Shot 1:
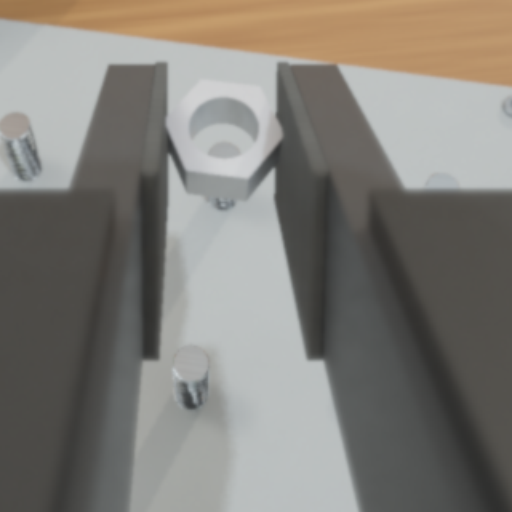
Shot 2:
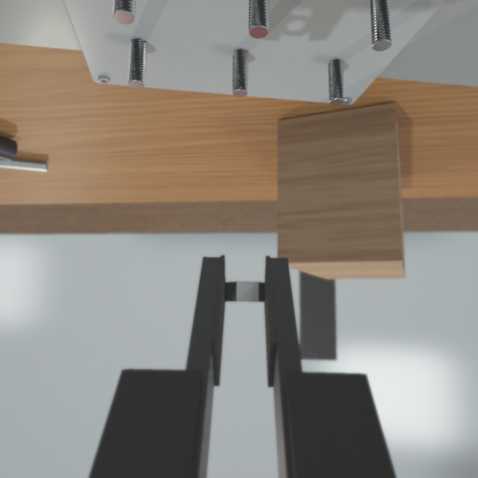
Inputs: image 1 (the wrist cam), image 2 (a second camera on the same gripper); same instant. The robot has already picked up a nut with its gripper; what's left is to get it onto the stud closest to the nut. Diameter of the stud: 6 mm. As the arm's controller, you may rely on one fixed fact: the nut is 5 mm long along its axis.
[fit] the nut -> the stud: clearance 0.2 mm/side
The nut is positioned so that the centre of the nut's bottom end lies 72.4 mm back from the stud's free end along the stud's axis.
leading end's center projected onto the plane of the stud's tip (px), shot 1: (211, 373)
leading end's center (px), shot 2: (244, 282)
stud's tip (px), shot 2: (258, 32)
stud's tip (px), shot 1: (191, 363)
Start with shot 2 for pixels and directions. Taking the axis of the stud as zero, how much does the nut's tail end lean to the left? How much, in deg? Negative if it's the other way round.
0
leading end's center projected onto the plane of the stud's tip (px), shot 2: (248, 29)
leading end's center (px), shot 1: (222, 153)
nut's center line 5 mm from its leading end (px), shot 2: (244, 301)
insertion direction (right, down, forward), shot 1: [0.00, 0.57, 0.82]
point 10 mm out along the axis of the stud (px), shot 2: (258, 64)
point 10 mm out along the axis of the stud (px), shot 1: (191, 343)
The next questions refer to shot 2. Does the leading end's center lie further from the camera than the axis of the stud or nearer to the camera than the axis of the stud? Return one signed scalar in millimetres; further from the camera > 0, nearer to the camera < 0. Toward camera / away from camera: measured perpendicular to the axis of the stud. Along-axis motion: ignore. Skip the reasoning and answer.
-1.6
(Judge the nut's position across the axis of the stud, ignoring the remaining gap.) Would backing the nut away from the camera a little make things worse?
No
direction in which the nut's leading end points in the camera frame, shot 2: [0.01, -0.99, 0.15]
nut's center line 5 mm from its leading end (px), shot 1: (223, 127)
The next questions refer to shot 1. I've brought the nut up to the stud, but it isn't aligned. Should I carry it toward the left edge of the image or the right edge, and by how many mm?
The left edge, 3.1 mm
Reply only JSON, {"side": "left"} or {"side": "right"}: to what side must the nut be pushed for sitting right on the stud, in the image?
{"side": "left"}
